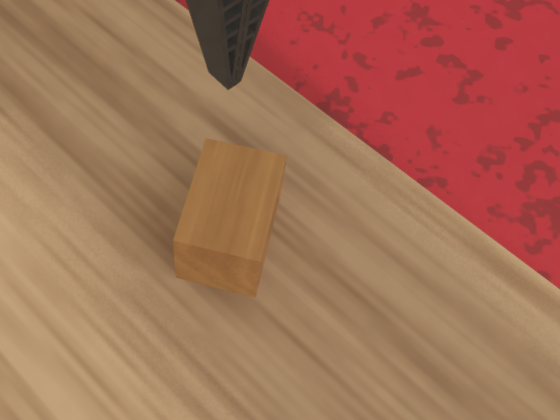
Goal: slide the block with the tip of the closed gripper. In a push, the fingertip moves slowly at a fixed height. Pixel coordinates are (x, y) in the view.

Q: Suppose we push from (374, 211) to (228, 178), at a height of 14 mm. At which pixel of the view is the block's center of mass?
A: (230, 217)

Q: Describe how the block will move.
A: It slides, and turns counterclockwise by about 50° (seen from above).
